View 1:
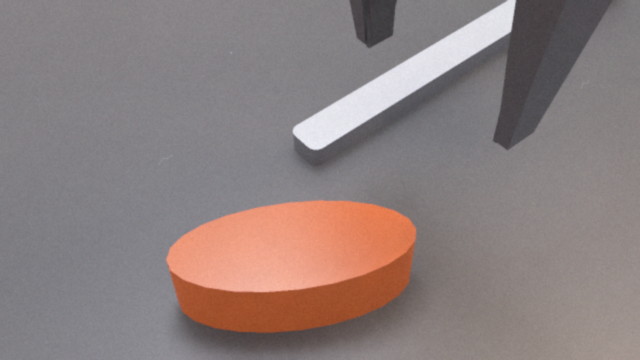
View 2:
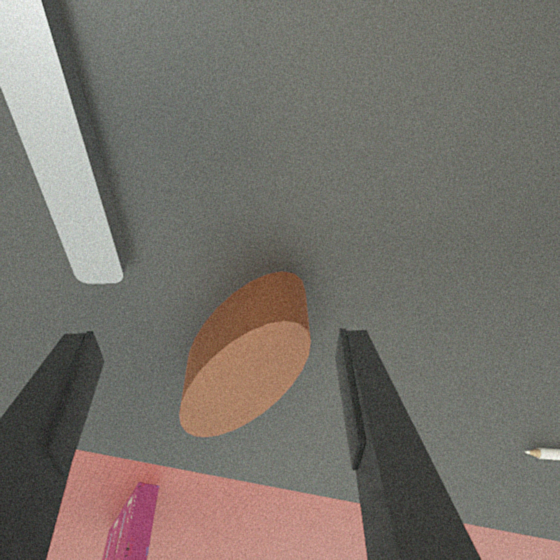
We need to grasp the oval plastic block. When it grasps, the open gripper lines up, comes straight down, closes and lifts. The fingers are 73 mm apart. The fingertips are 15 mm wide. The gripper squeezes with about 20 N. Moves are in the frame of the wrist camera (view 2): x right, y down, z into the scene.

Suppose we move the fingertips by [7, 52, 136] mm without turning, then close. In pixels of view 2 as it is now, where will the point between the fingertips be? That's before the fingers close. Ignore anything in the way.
[260, 399]

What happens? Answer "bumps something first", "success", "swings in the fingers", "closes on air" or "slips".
bumps something first

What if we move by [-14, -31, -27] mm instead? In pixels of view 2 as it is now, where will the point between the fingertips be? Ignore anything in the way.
[147, 236]

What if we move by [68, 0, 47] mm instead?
[399, 328]

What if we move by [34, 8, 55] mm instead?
[315, 345]
